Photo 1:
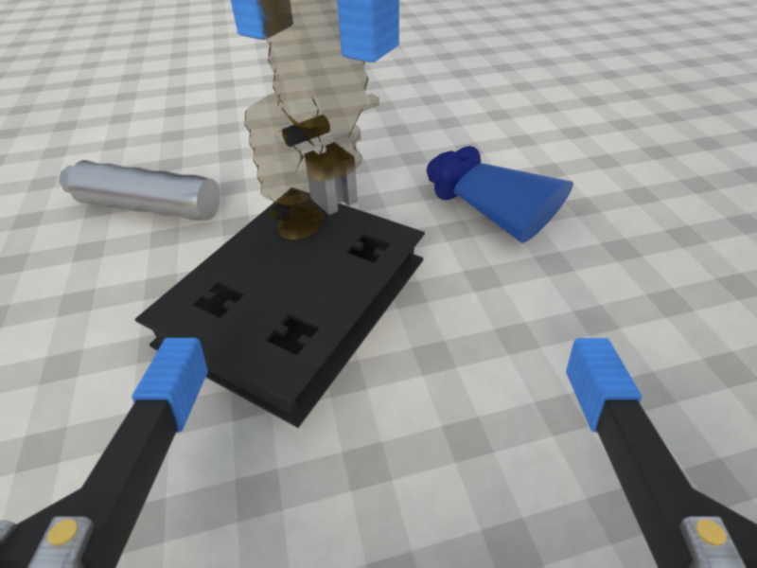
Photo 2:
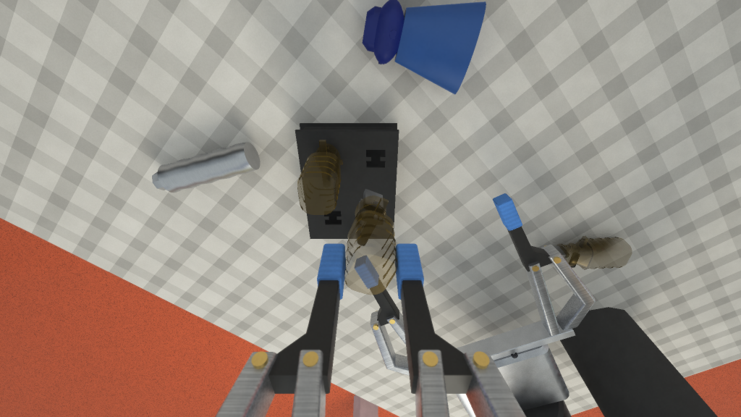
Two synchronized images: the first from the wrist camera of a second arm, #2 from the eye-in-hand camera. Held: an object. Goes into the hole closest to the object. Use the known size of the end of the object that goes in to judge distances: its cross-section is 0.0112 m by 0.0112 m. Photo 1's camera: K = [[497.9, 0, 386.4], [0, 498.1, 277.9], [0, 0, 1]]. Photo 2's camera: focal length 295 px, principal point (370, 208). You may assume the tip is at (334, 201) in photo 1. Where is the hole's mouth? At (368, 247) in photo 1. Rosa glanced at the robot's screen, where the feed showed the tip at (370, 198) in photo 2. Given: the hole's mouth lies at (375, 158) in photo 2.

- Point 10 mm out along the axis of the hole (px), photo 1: (367, 227)
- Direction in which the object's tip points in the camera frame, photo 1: [0.02, 0.71, 0.71]
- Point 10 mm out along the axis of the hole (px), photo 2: (376, 165)
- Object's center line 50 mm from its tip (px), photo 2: (370, 253)
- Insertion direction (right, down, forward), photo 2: [0.00, -0.54, 0.84]
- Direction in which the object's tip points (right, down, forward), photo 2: [0.00, -0.54, 0.84]
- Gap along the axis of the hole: 29.5 mm
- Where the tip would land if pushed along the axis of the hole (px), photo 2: (370, 176)
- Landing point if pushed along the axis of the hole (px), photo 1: (341, 265)

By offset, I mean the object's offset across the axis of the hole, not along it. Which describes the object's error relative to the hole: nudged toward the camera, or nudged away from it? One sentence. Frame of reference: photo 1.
It's nudged toward the camera.

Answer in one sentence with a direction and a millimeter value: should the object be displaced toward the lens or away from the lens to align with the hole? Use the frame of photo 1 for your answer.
It should be displaced 8.9 mm away from the lens.

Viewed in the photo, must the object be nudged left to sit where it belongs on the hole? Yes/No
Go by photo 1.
No

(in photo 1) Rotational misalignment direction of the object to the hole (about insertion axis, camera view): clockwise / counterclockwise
clockwise

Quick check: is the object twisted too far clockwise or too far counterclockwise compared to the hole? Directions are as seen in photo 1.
clockwise

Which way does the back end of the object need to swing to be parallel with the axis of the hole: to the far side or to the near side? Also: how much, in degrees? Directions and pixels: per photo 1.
0 degrees

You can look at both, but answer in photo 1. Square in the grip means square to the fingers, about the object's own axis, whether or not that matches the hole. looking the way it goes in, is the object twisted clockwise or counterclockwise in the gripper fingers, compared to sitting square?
clockwise
